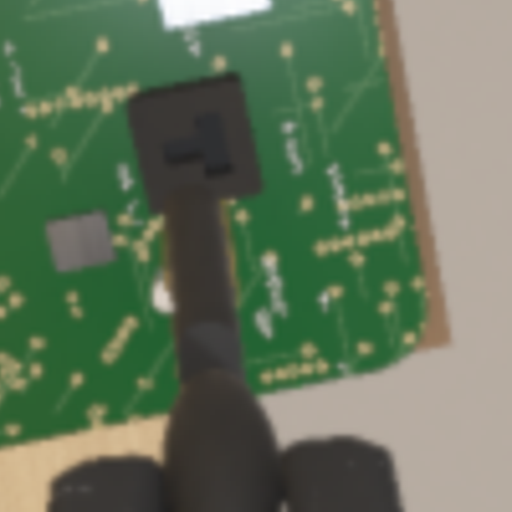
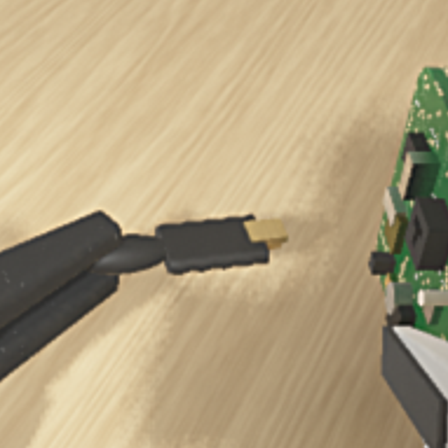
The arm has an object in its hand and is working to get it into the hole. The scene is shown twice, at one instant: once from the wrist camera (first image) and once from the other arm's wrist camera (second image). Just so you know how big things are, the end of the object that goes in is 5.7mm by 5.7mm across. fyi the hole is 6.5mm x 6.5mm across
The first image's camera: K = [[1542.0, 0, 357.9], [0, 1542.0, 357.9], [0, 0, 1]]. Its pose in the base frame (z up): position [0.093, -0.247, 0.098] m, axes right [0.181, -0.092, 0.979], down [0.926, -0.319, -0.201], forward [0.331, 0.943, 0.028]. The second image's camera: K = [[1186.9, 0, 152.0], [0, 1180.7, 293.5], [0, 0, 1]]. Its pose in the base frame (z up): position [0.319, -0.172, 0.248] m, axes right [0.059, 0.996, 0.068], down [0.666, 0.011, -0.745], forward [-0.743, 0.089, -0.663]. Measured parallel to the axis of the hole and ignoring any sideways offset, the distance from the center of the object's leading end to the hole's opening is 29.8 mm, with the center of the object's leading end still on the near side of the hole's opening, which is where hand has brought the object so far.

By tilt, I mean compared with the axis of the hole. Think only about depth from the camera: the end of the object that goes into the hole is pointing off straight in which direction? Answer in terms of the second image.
Away from the camera
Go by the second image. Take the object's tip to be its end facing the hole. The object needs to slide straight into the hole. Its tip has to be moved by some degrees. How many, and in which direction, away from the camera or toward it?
10 degrees, toward the camera.
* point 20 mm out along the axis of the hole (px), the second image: [325, 232]
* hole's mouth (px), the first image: [195, 148]
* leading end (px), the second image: [282, 236]
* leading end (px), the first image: [195, 233]
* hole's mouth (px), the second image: [416, 234]
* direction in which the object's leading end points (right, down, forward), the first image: [-0.14, -0.50, 0.85]
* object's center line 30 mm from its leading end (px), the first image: [217, 428]
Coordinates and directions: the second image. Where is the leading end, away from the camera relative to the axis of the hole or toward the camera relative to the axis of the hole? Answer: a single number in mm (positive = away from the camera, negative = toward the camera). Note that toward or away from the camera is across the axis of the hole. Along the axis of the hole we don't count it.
-1.0
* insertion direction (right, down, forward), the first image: [-0.09, -0.32, 0.94]
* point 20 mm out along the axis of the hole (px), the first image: [193, 191]
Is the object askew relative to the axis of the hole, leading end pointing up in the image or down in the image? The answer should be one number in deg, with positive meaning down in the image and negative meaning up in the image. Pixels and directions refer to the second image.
-7
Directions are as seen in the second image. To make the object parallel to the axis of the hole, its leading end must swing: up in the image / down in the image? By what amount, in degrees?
down, 7°
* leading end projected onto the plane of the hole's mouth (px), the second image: [417, 238]
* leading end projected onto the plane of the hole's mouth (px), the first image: [197, 162]
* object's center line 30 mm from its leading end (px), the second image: [147, 251]
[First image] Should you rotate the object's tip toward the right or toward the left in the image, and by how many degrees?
Toward the right, 3°
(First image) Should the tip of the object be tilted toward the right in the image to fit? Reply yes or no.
yes
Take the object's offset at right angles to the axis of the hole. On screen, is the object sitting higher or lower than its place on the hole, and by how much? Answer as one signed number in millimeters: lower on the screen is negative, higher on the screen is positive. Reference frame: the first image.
-1.4 mm
